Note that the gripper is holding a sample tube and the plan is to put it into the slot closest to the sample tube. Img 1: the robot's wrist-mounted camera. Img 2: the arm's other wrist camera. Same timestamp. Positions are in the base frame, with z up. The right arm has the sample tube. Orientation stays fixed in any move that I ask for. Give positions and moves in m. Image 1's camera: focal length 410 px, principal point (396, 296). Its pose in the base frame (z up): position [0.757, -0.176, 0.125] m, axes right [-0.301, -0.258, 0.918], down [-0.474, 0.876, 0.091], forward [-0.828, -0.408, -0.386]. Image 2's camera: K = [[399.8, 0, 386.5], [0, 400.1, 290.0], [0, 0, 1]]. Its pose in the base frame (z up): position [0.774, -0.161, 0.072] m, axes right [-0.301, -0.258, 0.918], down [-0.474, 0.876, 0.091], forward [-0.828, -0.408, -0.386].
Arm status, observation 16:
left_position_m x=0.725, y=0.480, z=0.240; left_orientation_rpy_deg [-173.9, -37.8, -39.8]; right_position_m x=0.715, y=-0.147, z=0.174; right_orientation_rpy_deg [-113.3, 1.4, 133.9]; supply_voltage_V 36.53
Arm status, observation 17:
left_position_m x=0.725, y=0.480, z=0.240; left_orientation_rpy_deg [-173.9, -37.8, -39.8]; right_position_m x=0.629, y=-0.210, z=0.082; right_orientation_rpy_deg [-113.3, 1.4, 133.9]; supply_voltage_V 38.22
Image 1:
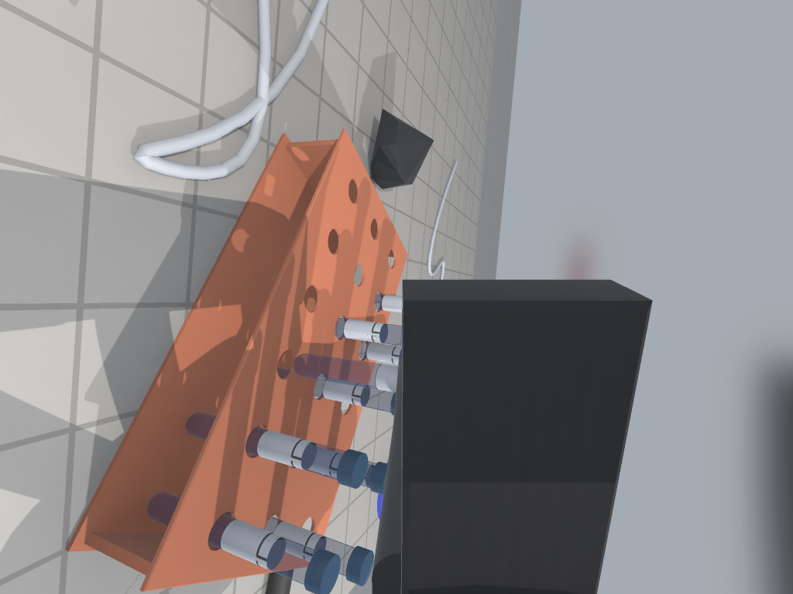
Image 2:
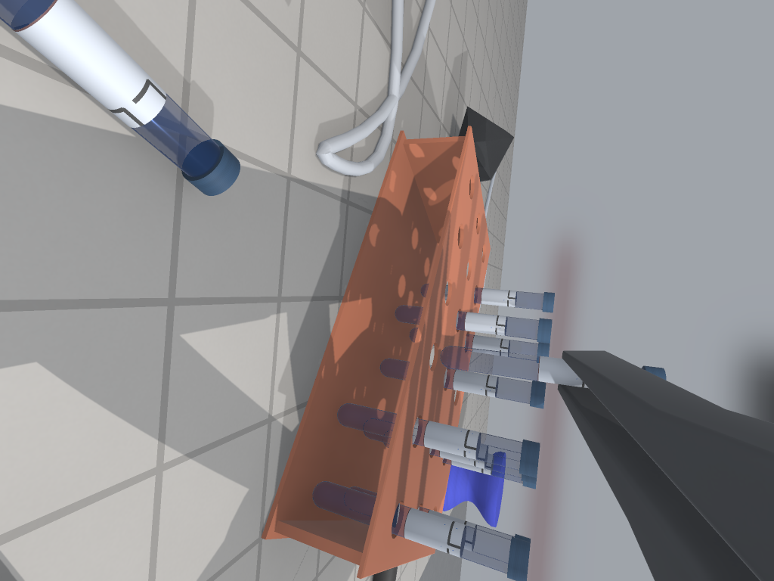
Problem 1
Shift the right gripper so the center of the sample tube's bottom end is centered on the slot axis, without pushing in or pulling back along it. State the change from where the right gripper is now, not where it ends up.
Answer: x=0.002, y=0.001, z=0.000
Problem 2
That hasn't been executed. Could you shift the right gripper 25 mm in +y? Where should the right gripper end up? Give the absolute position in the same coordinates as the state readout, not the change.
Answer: x=0.629, y=-0.185, z=0.082
